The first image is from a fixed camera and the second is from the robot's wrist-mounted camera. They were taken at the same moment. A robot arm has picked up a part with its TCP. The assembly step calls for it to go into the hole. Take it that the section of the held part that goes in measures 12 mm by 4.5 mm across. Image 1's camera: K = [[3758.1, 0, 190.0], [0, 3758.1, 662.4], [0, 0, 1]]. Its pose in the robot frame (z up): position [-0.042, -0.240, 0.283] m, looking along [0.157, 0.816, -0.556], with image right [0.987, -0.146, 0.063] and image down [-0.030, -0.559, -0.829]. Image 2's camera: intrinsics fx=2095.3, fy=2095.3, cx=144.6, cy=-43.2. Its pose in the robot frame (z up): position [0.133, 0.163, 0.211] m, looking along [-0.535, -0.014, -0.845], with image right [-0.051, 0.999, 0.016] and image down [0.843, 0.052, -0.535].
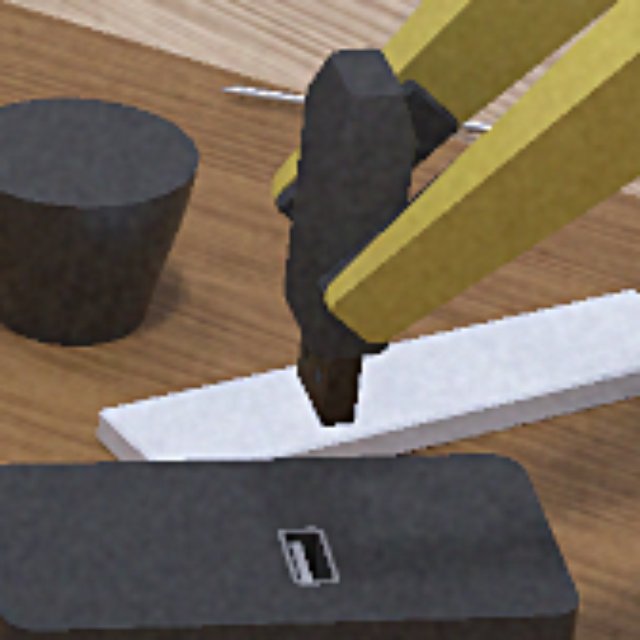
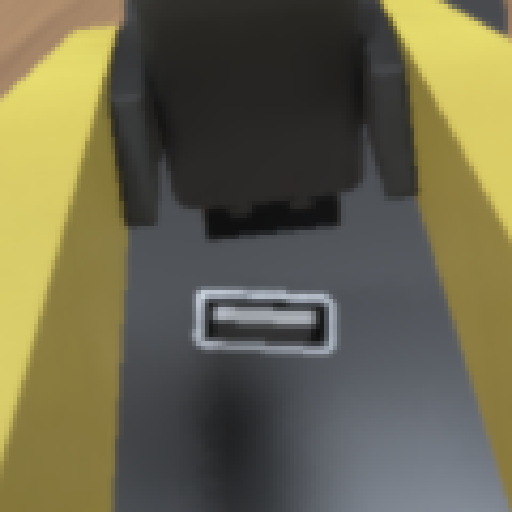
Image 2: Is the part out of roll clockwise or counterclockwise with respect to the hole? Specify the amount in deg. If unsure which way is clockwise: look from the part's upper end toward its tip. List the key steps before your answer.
Across its tip, its midline runs from (204, 219) to (338, 204)
Matched to the hole, that would run from (204, 212) to (339, 212)
So it's rolled about 7° counterclockwise
Final answer: counterclockwise, 7°

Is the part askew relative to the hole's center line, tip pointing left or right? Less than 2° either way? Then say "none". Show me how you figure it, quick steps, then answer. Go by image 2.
Tip at (271, 212)
30 mm back along its center line: (251, 41)
If it were straight, that would be at (297, 42)
The difference has a component of 45.8 px left
At about 13.06 px/mm, that's 45.8 / 13.06 = 3.5 mm
Its upper end leans asin(3.5 / 30) = 7° that way, so its tip points right
Final answer: right

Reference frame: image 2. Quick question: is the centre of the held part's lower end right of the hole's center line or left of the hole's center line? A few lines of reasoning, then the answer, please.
Tip at (271, 212), hole at (265, 321)
Gap along the axis ≈ 24.7 mm
Pushed straight in, it lands at (254, 320)
Its miss has a component of 10.2 px left
Scale that way ≈ 10.16 px/mm
Offset = 10.2 / 10.16 = 1.0 mm
Final answer: left
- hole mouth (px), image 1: (308, 556)
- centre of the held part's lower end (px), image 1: (325, 398)
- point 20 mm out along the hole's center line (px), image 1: (321, 426)
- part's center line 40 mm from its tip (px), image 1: (358, 136)
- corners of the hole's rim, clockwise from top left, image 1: (282, 532), (318, 531), (334, 580), (298, 581)
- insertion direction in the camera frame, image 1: [-0.06, 0.83, 0.56]
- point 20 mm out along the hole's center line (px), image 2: (279, 235)
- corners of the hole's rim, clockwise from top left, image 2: (203, 295), (327, 302), (327, 348), (201, 341)
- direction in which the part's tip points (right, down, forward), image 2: [0.10, 0.54, 0.84]
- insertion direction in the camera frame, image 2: [-0.02, 0.54, 0.84]
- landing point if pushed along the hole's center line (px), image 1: (309, 560)
